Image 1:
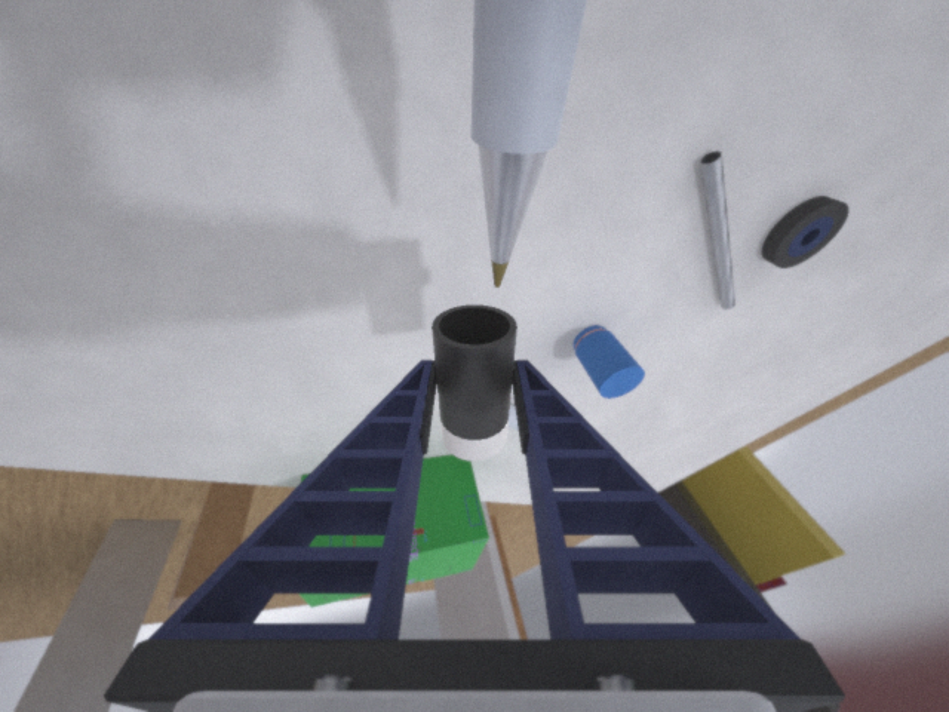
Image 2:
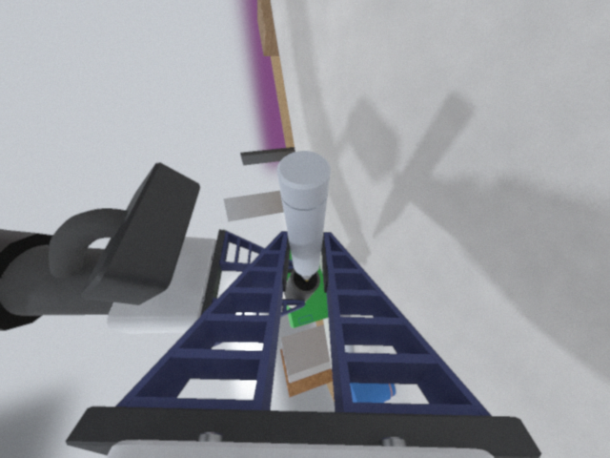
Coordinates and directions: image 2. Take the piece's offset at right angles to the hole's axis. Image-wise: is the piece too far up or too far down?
Too far down

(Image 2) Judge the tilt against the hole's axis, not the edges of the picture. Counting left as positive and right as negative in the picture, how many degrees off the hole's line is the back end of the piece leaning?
14°

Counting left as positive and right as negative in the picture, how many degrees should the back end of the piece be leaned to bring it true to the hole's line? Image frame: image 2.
-14°

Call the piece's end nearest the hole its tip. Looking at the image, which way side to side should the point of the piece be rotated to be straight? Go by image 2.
Left

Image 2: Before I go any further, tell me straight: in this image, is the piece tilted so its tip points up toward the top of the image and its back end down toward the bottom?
Yes

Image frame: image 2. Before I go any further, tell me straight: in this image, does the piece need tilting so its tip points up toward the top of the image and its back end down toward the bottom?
No

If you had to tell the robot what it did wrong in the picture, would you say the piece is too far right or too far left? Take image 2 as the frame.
I'd say it's too far left.

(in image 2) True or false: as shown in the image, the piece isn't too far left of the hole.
False

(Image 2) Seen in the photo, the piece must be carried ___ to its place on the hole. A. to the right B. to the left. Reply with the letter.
A
